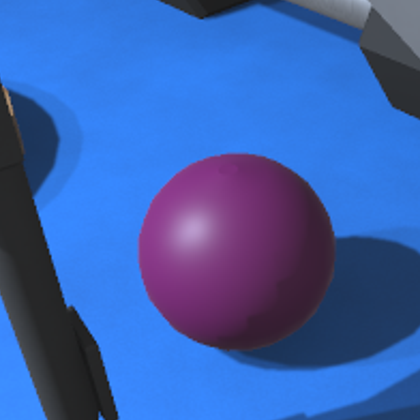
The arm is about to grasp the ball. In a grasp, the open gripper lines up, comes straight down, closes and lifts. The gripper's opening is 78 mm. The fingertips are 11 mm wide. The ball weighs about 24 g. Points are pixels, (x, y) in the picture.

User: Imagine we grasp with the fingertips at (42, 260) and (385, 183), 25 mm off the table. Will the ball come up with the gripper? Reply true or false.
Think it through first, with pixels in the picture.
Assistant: Way in: clear.
The fingers overlap it by 17 mm from their tips.
Width at the pads: 40 mm
Once gripped, the pads press on it about 10° from head-on.
Weight: about 24 g
Center of mass: (237, 251), 7 mm horizontally from the middle of where it's gripped
The pads can hold that.
Answer: true
